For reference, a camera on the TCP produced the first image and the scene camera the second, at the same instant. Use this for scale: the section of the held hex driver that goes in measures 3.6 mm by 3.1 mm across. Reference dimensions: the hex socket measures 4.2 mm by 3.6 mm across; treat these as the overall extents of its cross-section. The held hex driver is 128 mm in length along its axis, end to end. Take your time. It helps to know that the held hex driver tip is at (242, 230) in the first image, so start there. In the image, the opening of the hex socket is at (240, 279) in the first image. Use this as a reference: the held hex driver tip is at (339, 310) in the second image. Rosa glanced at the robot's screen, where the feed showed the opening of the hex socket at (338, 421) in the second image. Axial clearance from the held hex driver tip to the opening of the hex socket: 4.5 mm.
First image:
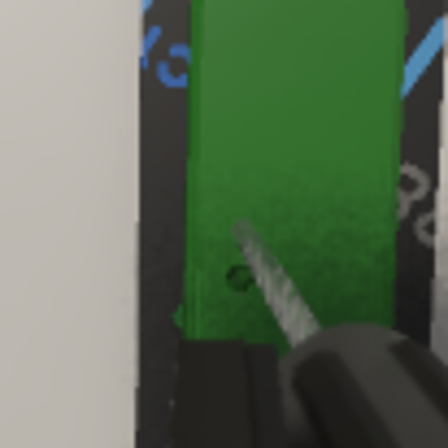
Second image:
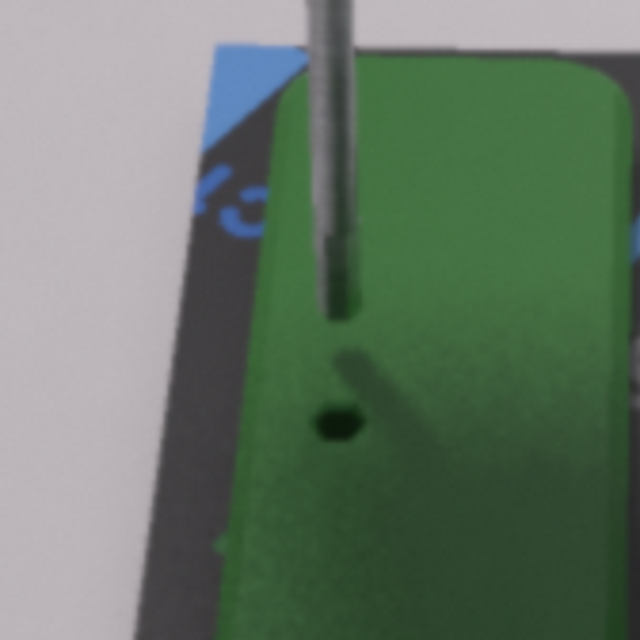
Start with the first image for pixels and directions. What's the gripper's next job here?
Move the held hex driver 8.2 mm toward the bottom of the picture. Then slide it straight in.
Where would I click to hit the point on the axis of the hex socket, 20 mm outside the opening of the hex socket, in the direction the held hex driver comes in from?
(253, 311)
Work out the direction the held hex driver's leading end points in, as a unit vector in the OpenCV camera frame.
[-0.05, -0.17, 0.98]
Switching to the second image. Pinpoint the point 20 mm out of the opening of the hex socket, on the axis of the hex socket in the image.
(326, 243)
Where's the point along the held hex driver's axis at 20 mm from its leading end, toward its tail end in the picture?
(333, 128)
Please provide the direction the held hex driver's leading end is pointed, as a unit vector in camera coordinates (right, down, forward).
[-0.06, 0.70, 0.71]
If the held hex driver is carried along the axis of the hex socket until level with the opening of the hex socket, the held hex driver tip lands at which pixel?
(341, 349)
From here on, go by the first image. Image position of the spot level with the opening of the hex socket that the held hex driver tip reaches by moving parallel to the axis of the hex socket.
(240, 224)
